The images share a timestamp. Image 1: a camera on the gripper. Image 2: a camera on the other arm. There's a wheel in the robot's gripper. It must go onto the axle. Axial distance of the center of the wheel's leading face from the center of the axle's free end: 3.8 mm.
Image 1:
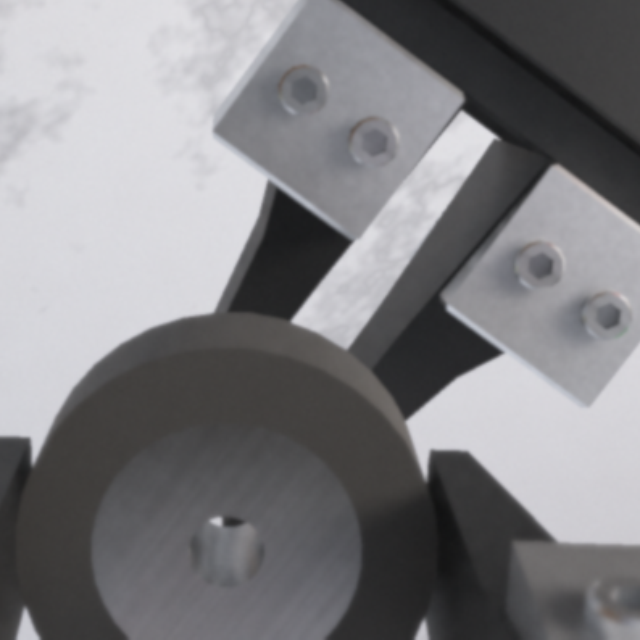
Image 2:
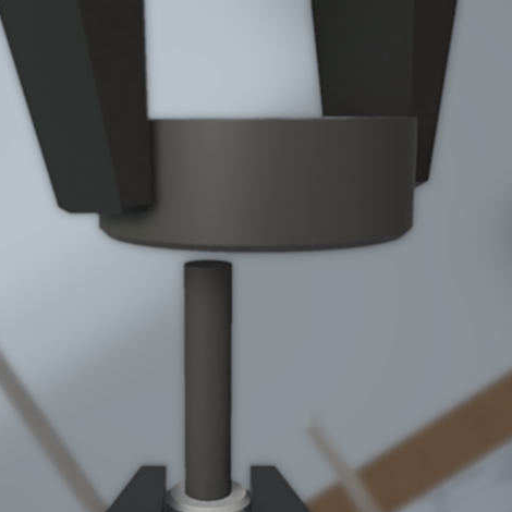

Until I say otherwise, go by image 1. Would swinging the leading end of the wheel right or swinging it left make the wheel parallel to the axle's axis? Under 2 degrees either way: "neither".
neither
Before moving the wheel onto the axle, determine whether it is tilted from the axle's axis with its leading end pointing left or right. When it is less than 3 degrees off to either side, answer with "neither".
neither
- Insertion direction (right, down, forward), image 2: [0.00, 0.98, 0.22]
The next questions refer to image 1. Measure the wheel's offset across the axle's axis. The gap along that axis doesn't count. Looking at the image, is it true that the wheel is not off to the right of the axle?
Yes
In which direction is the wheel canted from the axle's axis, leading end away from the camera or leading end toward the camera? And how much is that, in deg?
Toward, 1 degree
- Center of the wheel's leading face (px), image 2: [254, 231]
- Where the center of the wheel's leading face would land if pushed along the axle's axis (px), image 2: [254, 269]
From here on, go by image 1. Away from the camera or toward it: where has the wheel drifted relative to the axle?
Toward it
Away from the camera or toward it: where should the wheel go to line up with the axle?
Away from it
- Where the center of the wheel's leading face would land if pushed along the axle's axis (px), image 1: [230, 479]
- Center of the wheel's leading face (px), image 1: [229, 495]
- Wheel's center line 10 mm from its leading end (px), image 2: [254, 127]
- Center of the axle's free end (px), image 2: [208, 263]
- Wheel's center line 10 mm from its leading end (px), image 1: [226, 547]
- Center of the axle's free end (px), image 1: [251, 539]
